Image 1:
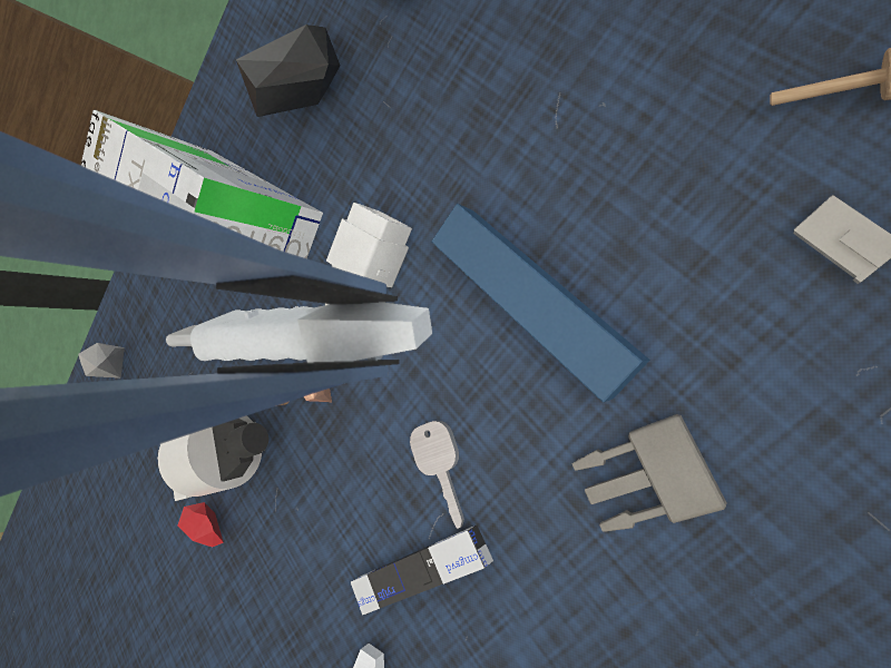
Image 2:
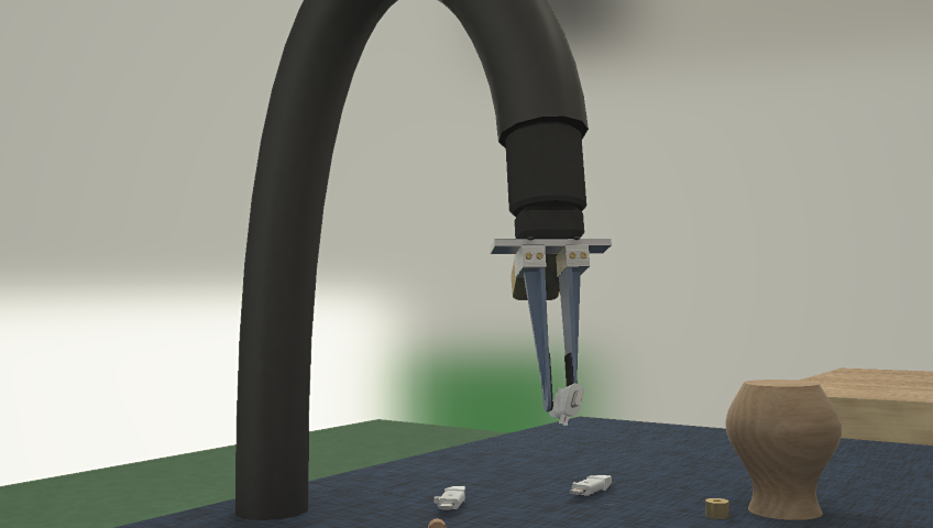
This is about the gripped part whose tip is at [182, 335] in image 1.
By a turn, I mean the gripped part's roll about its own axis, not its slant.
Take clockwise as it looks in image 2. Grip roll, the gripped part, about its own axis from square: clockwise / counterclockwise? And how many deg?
Clockwise, 20°
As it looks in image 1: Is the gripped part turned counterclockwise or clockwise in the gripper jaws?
Counterclockwise
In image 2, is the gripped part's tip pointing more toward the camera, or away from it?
Toward
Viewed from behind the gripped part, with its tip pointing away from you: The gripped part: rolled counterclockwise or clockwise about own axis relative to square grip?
Counterclockwise
